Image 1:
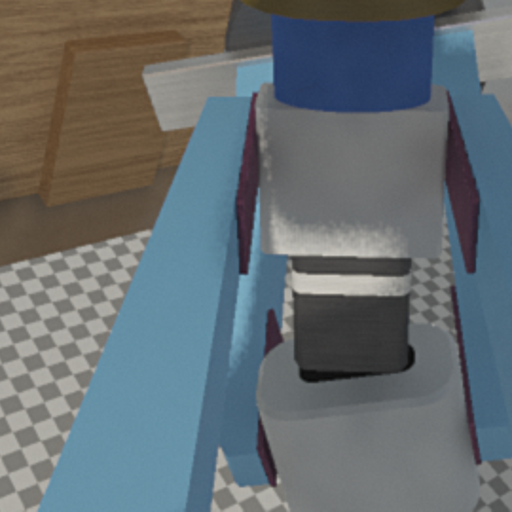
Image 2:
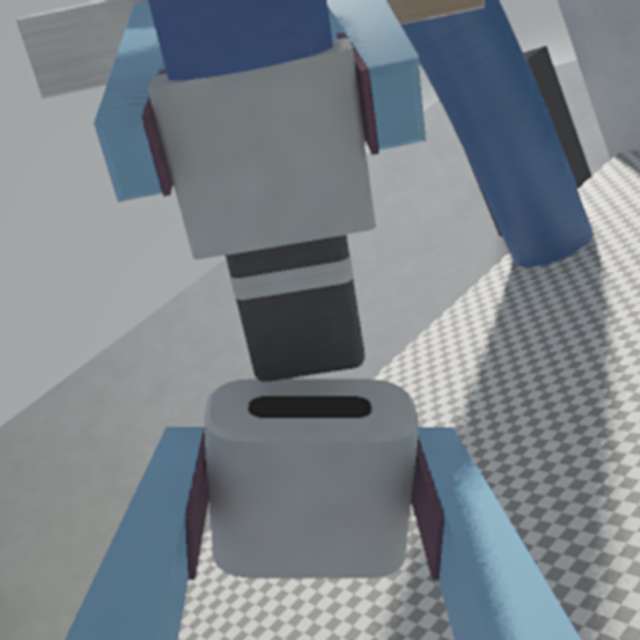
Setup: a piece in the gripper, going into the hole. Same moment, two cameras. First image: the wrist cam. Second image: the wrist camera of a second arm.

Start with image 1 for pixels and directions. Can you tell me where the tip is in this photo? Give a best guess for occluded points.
(350, 360)
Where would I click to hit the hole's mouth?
(356, 362)
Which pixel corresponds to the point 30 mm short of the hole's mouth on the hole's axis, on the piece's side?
(323, 224)
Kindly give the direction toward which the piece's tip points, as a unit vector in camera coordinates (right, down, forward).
[0.01, 0.92, 0.40]
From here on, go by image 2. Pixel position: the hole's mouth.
(309, 406)
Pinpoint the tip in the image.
(310, 367)
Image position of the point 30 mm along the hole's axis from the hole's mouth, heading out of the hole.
(312, 234)
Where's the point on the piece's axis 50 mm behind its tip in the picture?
(249, 59)
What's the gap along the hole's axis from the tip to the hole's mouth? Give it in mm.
5 mm
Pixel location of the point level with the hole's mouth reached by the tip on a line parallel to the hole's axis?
(309, 393)
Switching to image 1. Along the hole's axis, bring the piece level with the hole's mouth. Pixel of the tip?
(356, 382)
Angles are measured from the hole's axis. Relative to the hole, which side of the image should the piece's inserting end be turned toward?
Right
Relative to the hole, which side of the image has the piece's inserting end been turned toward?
Left
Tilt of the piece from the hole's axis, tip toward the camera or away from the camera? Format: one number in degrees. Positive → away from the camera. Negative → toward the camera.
-0.7
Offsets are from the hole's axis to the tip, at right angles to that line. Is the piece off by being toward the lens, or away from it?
Toward the lens, 5 mm.
